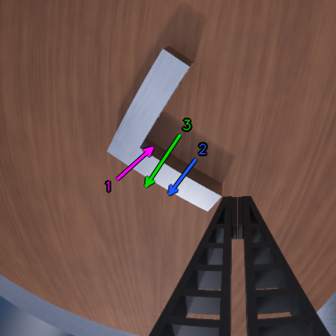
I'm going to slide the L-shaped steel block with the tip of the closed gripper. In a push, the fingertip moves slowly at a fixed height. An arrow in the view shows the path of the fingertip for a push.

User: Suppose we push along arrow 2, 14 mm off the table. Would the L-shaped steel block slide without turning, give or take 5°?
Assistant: No

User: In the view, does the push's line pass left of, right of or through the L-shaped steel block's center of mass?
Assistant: Right of it

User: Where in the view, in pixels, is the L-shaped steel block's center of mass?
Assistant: (159, 140)

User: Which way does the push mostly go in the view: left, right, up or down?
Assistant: down

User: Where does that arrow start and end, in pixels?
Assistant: From (195, 159) to (169, 193)
